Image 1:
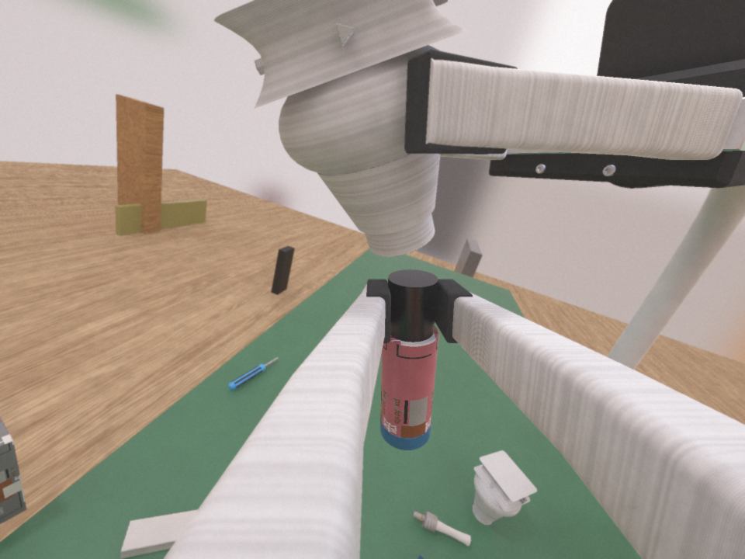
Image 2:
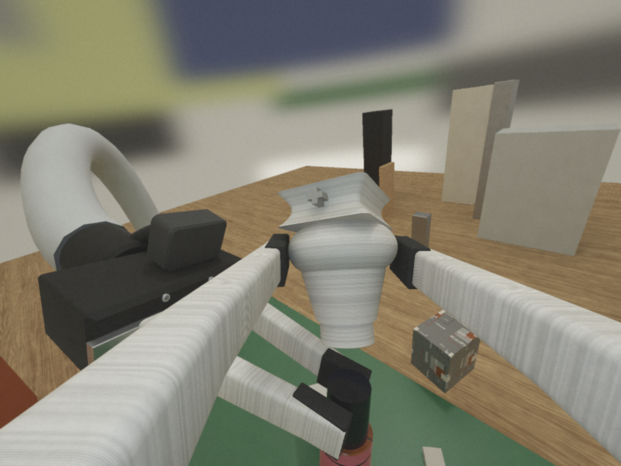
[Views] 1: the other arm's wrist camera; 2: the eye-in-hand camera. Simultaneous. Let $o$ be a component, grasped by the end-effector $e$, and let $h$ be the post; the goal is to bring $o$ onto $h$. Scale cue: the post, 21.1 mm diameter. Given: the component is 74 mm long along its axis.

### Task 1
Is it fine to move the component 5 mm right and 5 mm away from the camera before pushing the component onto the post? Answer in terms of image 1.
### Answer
Not yet. Swing the component's tail end 15 degrees right and 16 degrees away from the camera, pivoting on its leading end. Then make that move, and guide it straight on.
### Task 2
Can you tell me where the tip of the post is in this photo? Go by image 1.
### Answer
x=412, y=277
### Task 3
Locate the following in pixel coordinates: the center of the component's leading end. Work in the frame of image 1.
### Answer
x=401, y=237
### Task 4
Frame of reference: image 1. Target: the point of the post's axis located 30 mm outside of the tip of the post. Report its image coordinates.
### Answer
x=416, y=206
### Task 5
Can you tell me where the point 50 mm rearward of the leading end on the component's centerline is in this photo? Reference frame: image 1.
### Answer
x=362, y=96
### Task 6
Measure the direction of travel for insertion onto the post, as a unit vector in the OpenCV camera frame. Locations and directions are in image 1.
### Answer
[0.00, 0.93, 0.36]
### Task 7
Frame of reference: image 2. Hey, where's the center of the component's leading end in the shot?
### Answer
x=347, y=341
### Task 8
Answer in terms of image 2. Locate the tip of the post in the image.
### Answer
x=349, y=384
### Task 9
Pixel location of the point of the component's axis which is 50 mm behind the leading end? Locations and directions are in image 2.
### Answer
x=340, y=241
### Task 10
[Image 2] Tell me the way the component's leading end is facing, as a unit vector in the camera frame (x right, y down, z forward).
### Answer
[0.04, 0.98, -0.17]
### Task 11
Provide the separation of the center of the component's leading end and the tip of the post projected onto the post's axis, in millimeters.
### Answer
18 mm
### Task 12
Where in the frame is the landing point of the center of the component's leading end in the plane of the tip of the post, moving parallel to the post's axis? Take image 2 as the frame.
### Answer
x=345, y=373
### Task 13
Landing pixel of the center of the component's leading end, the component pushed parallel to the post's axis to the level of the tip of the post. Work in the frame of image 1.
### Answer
x=399, y=281
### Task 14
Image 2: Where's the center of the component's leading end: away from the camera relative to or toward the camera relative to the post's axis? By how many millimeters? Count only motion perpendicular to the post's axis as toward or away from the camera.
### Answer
away, 7 mm
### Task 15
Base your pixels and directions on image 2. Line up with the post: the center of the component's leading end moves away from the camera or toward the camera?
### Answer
toward
